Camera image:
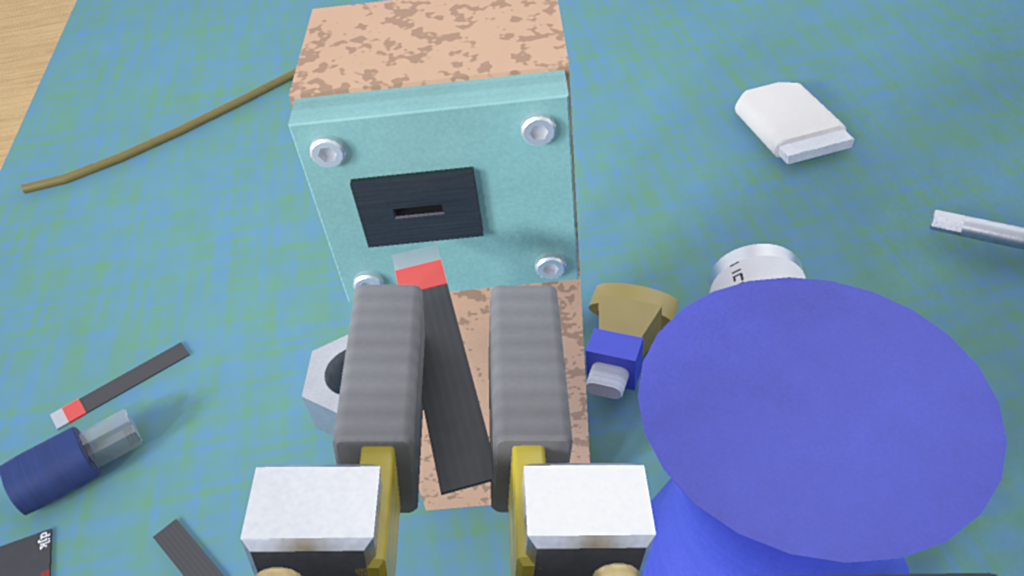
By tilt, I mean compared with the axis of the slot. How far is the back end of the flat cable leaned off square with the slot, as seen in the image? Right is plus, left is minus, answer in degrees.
11°
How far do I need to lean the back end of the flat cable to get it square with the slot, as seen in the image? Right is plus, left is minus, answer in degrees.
-11°
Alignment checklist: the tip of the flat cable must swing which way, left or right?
right
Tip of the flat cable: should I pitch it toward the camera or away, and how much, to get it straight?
Toward, 2°
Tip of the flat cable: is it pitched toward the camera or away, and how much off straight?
Away, 2°
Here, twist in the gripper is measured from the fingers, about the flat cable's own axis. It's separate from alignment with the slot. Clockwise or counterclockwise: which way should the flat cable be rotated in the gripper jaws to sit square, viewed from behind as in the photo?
Clockwise
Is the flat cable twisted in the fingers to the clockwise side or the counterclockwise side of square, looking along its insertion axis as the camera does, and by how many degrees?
the counterclockwise side, 9 degrees
